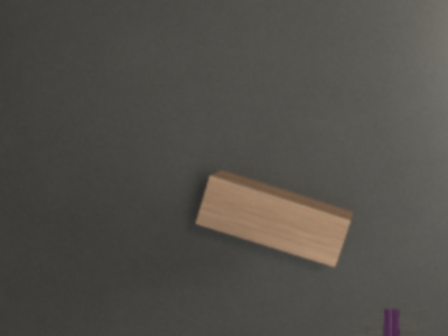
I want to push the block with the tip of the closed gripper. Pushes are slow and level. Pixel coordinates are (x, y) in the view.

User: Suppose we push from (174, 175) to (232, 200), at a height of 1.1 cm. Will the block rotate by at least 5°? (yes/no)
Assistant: no
